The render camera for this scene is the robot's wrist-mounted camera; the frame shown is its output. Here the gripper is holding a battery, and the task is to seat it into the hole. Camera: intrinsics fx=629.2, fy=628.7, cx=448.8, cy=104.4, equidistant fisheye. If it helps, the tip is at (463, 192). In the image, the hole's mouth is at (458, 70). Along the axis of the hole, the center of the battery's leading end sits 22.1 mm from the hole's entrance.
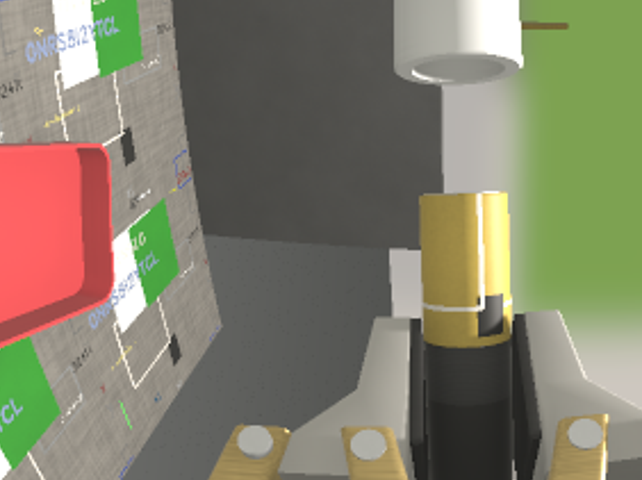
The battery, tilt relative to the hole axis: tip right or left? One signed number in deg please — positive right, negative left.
0
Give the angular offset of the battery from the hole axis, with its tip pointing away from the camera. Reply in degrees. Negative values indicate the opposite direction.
-3
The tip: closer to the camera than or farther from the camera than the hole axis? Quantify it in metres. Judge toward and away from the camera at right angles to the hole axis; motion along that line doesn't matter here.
0.0063 m closer
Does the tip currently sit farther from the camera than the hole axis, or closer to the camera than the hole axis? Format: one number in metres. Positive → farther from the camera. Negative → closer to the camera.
-0.0063
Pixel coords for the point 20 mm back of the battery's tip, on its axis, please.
(466, 314)
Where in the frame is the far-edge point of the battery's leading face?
(463, 193)
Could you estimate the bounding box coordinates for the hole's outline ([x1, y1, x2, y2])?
[412, 57, 505, 81]
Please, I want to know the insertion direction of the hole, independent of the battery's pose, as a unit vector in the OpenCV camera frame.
[-0.03, -0.98, 0.20]
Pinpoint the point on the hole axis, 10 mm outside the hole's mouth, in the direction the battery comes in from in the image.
(460, 126)
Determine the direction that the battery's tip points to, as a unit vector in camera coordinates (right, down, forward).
[-0.03, -0.99, 0.15]
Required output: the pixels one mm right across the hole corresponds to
5.6
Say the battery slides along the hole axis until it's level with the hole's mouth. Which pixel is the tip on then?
(458, 61)
